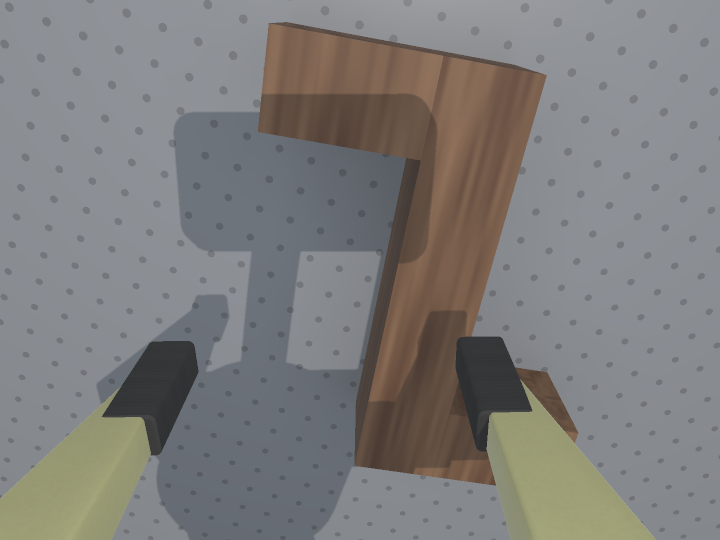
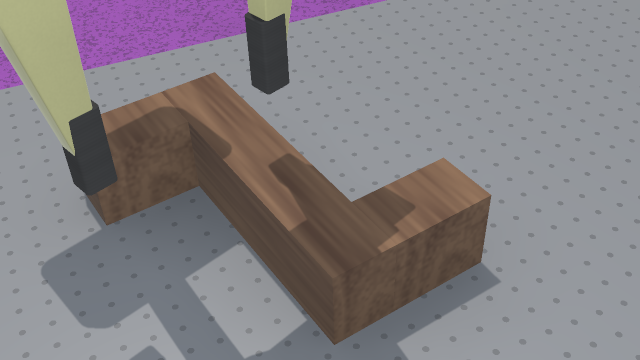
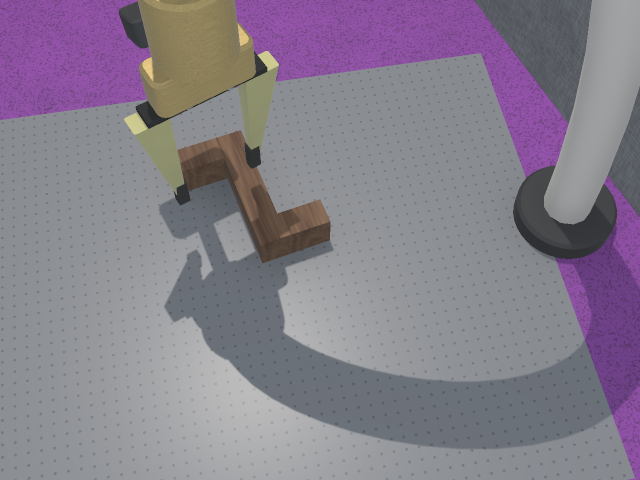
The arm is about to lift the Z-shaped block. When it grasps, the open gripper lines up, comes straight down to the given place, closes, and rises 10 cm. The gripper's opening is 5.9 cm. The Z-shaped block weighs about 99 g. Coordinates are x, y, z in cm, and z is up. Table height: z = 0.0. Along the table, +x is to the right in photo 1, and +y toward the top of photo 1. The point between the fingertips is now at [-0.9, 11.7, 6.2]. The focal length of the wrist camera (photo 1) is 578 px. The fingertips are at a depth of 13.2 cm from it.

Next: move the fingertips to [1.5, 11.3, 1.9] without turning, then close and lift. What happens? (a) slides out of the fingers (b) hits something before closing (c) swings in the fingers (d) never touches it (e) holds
e

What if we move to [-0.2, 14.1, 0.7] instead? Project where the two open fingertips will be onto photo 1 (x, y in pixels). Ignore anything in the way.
[262, 191] and [460, 187]

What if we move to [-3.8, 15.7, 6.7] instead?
[17, 195] and [322, 189]

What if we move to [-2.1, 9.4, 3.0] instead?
[195, 367] and [394, 364]

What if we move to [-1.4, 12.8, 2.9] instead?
[209, 259] and [425, 255]
